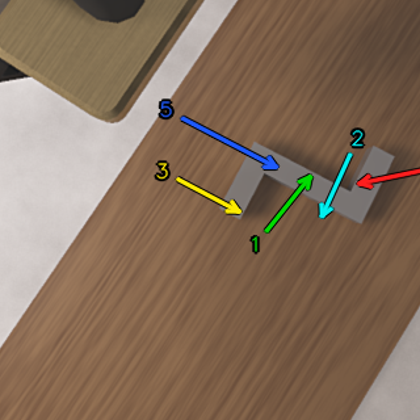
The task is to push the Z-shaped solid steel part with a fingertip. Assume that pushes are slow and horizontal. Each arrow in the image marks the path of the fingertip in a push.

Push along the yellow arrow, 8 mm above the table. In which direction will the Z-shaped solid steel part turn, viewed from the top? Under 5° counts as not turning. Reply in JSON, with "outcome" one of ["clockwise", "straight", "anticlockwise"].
{"outcome": "anticlockwise"}

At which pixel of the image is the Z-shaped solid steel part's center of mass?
(305, 182)
